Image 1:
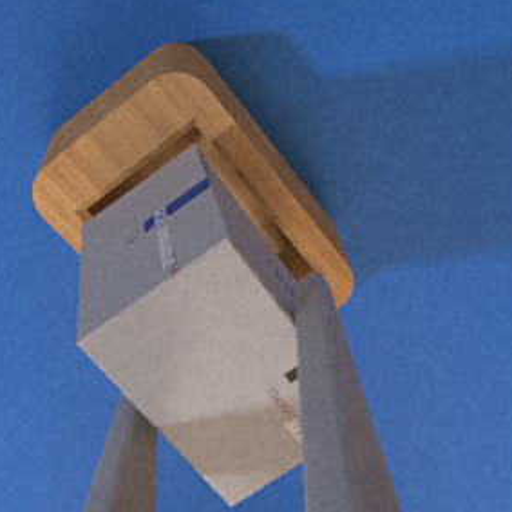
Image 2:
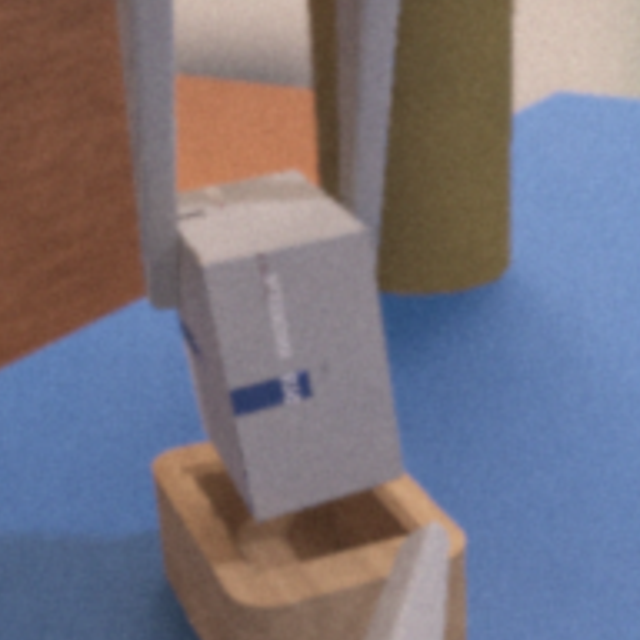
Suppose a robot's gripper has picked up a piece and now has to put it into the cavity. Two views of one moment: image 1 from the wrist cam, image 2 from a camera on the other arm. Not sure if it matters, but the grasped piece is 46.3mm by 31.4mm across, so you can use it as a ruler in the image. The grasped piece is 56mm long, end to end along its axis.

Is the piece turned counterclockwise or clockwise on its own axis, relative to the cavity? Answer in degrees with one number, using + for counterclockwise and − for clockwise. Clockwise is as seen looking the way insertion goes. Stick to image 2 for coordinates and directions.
-3

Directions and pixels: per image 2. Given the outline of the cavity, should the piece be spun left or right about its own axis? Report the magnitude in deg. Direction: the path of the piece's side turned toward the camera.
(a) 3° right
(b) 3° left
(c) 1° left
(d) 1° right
a

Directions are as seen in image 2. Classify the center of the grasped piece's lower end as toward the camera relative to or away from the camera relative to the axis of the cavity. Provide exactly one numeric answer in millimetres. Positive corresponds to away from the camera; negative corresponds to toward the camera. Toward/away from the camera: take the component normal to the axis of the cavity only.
-2.4

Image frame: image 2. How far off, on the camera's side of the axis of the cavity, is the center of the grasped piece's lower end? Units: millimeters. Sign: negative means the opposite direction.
2.4

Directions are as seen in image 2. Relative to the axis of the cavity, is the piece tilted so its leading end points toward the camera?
No

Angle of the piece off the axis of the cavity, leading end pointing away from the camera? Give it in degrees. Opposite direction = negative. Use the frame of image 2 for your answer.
2

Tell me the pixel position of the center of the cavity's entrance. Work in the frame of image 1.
[203, 243]

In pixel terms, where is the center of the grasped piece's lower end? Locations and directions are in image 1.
[197, 259]

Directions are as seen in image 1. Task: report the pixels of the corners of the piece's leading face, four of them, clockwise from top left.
[85, 225], [193, 146], [301, 291], [200, 359]

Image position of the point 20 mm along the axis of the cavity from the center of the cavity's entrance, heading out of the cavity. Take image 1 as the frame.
[205, 282]

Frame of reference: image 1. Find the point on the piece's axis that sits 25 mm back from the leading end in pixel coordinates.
[209, 306]

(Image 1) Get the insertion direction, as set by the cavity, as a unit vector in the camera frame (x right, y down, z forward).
[-0.05, -0.50, 0.86]

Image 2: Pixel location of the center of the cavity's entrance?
[298, 497]

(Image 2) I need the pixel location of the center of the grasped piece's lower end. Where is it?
[299, 453]

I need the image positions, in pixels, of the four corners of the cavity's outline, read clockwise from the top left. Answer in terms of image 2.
[191, 469], [331, 439], [413, 528], [258, 569]

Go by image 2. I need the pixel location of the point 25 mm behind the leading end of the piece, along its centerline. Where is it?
[280, 351]

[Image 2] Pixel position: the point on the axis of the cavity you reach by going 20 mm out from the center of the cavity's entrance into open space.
[293, 417]

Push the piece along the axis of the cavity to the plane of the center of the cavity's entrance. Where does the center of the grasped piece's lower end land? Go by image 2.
[303, 502]

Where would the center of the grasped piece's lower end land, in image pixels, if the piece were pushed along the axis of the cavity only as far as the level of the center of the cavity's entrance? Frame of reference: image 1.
[196, 236]
